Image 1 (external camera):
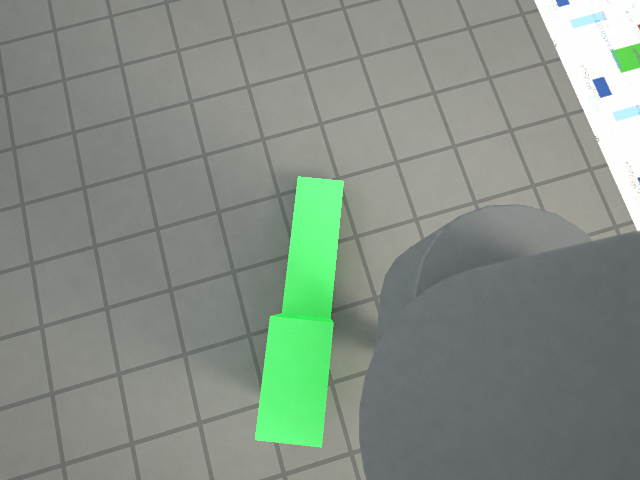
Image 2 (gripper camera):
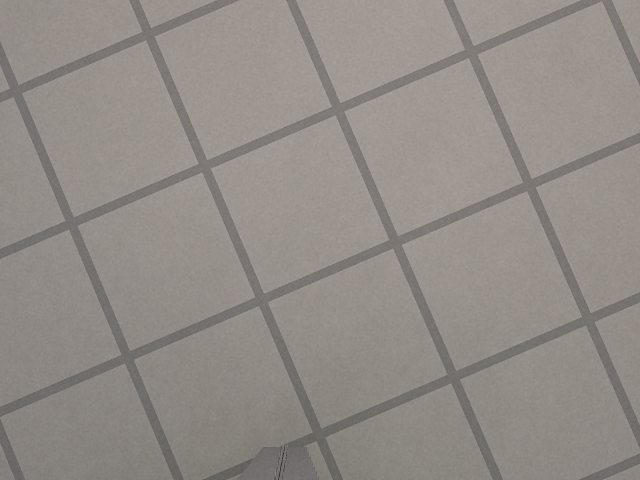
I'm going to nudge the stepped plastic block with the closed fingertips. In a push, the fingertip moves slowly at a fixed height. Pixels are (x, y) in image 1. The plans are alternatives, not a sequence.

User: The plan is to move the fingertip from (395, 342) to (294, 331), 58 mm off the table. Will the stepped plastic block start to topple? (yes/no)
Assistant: yes

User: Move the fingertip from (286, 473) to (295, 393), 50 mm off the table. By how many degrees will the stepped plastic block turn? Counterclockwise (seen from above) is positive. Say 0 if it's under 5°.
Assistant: 0

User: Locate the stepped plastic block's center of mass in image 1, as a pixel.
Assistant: (303, 330)

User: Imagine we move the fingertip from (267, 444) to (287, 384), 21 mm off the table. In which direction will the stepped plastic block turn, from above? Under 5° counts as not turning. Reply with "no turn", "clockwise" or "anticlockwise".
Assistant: no turn

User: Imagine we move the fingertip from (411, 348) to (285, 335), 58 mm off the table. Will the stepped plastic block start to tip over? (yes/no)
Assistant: yes

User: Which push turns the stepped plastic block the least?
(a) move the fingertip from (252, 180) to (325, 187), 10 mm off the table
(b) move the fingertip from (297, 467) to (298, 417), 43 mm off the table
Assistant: (b)

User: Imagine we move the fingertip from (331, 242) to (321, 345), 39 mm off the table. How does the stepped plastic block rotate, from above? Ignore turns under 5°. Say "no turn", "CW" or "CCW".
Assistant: CW

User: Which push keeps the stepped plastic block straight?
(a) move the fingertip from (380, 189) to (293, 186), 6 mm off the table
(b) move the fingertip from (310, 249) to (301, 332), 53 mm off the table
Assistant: (b)
